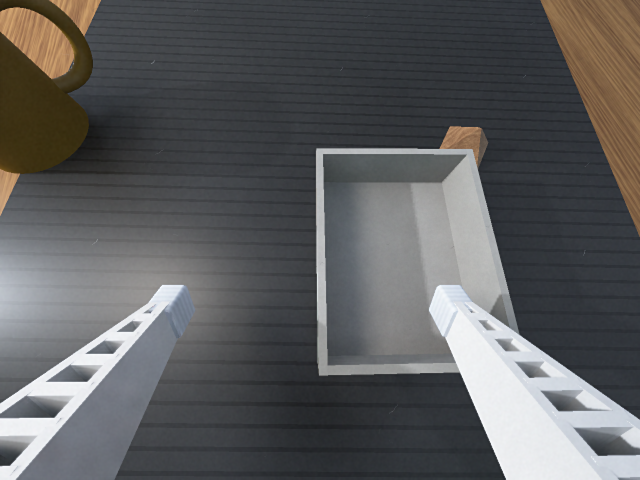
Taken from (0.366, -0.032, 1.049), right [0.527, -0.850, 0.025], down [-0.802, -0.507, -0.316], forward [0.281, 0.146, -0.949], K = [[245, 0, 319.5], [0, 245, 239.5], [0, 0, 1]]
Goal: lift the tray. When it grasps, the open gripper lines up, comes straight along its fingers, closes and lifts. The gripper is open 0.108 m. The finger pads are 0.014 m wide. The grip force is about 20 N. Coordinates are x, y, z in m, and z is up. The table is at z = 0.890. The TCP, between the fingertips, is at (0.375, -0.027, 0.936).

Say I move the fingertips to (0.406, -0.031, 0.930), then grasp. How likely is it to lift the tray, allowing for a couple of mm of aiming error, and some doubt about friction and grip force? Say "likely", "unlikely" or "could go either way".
could go either way
